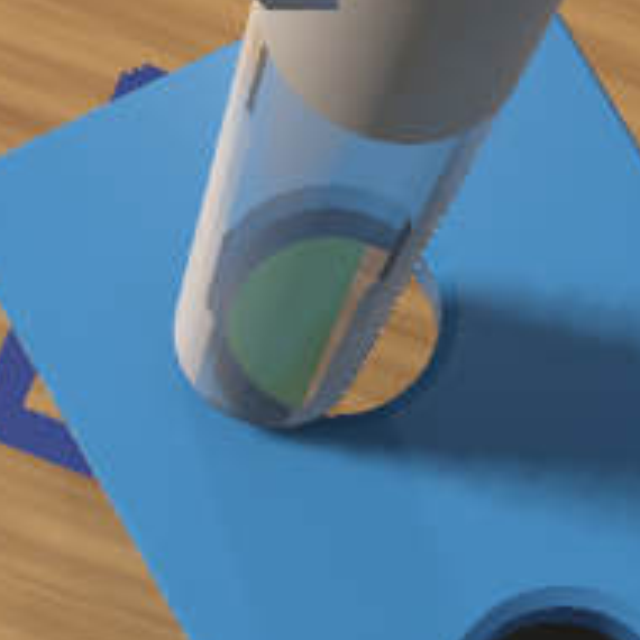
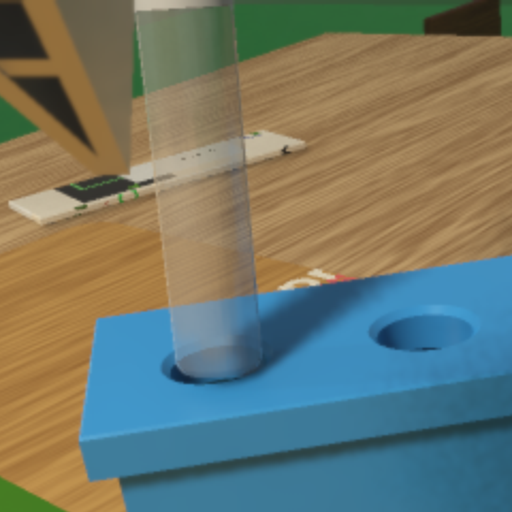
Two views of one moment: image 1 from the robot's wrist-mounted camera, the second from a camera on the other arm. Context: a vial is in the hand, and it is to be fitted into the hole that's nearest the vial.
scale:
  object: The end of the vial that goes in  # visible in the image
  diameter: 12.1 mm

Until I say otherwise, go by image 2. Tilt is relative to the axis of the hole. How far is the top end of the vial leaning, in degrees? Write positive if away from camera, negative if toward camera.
+8°
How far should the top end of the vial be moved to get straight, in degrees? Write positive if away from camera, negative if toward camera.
-8°
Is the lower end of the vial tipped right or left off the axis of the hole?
Left
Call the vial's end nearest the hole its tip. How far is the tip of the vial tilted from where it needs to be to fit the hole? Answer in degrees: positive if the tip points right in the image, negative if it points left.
-4°
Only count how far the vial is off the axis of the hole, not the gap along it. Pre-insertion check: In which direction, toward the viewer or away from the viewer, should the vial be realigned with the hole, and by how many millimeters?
Away from the viewer, 4.8 mm
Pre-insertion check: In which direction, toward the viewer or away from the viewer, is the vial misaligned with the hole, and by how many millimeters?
Toward the viewer, 4.8 mm
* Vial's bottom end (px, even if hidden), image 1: (268, 339)
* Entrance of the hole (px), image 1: (332, 304)
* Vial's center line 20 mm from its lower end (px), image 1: (313, 224)
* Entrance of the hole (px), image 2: (217, 358)
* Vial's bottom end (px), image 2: (220, 366)
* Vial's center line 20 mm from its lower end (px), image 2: (205, 220)
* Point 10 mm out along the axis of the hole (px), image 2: (205, 293)
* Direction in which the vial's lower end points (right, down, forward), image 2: [0.06, 0.91, 0.41]
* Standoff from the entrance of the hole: 1.0 mm
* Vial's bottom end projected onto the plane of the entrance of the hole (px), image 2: (221, 372)
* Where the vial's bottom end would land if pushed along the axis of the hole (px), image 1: (269, 344)
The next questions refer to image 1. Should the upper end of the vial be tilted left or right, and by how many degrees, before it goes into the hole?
Left, 9 degrees
